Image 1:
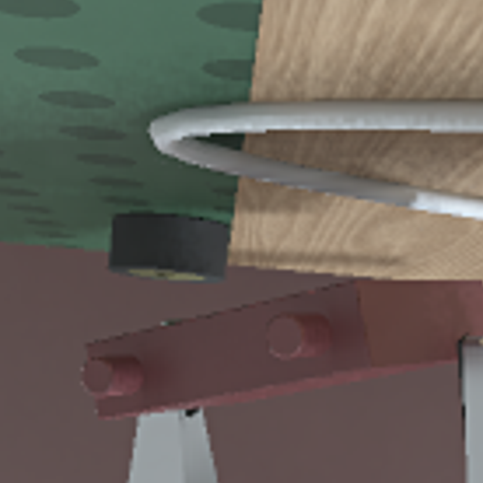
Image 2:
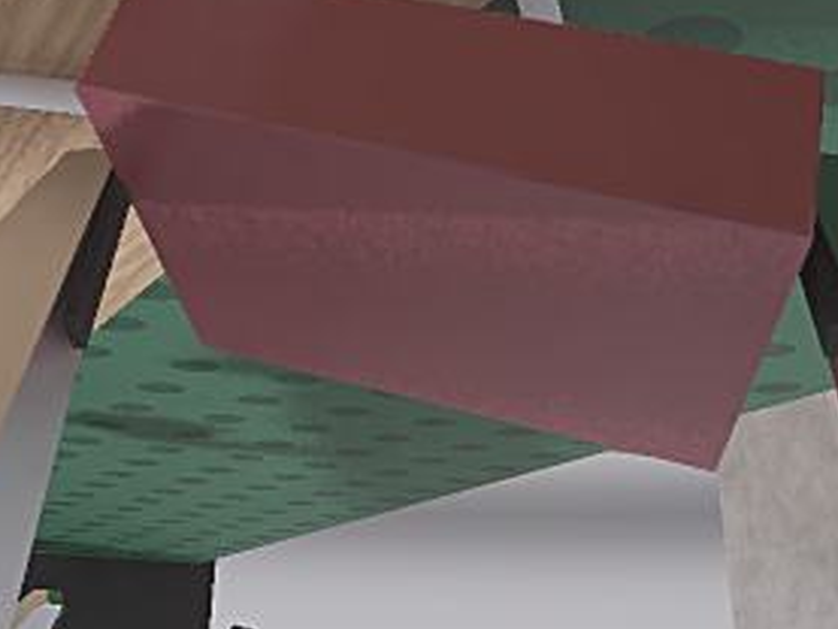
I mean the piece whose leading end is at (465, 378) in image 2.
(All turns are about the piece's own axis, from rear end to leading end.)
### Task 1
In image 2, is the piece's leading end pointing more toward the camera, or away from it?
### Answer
Away
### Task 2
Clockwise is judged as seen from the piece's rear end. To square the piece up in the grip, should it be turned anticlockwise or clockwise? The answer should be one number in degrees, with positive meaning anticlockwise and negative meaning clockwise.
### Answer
14
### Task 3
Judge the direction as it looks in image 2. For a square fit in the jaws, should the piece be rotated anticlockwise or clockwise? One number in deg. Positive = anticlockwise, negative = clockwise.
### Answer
14
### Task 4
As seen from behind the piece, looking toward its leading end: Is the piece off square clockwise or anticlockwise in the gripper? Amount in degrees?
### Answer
Clockwise, 14°
